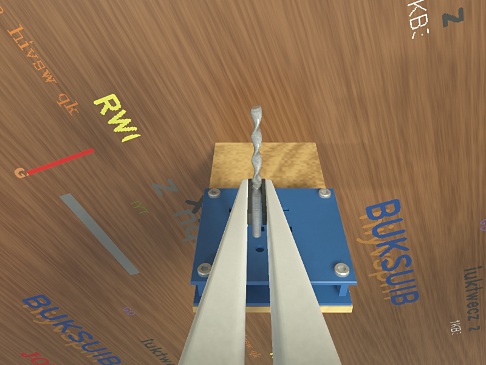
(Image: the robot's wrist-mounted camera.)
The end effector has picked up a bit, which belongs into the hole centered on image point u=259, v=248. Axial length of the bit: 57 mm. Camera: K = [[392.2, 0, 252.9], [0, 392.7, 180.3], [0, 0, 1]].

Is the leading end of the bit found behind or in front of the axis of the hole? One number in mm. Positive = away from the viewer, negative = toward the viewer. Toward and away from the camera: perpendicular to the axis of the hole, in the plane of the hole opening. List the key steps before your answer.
Leading end at x=256, y=234, hole at x=259, y=248
Gap along the axis ≈ 15.0 mm
Pushed straight in, it lands at x=256, y=259
Its miss has a component of 11.3 px toward the viewer
Scale that way ≈ 1.78 px/mm
Offset = 11.3 / 1.78 = 6.3 mm
Answer: -6.3

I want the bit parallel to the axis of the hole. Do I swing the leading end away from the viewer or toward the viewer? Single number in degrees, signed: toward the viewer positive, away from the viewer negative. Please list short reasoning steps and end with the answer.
If it were straight, the bit would be seen about 44° from end-on
It's seen about 44° from end-on
Its back end leans 44 - 44 = 0°
Answer: 0

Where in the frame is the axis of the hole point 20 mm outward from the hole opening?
x=260, y=215

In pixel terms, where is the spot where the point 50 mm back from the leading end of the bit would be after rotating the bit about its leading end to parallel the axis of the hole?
x=257, y=125

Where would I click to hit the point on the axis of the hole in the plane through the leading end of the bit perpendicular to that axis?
x=260, y=223
